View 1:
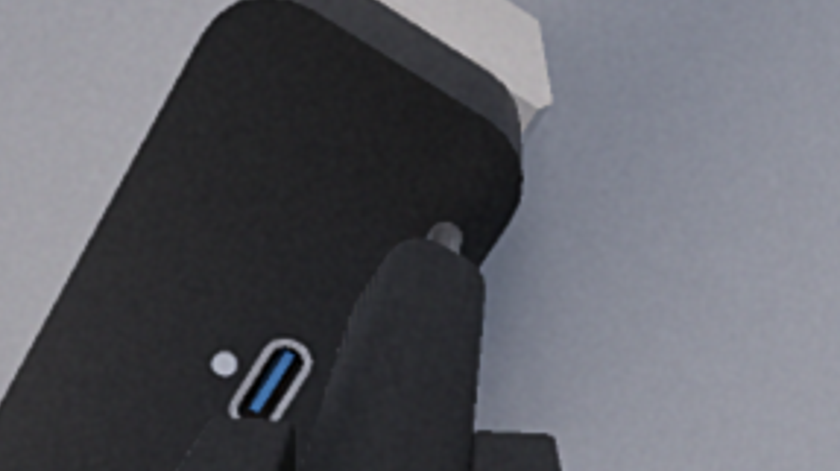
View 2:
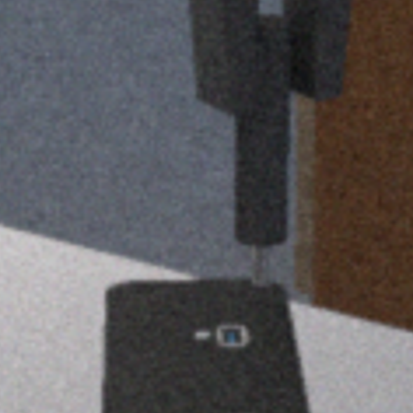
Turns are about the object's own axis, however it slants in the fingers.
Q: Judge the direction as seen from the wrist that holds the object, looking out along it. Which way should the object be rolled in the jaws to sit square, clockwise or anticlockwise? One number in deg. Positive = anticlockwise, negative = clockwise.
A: 30

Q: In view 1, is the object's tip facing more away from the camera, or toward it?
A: Away

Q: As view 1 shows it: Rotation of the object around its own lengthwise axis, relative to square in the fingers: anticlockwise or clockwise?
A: Clockwise
